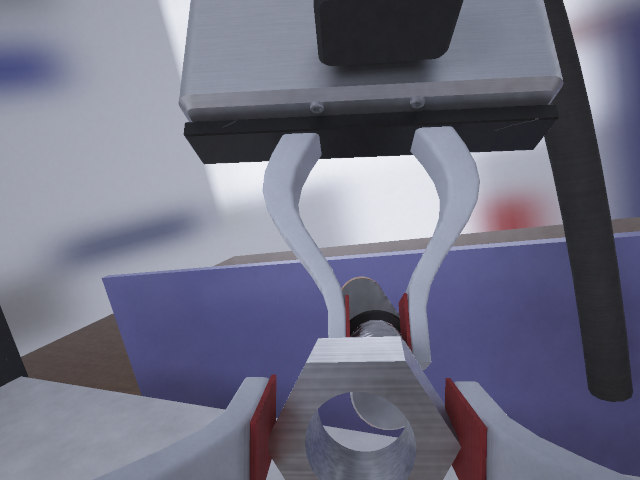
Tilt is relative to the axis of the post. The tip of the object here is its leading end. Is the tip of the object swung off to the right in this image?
Yes.
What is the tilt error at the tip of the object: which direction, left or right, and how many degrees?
Right, 5°
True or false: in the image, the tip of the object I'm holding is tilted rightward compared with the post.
True
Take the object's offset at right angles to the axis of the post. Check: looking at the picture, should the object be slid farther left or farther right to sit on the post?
Farther right
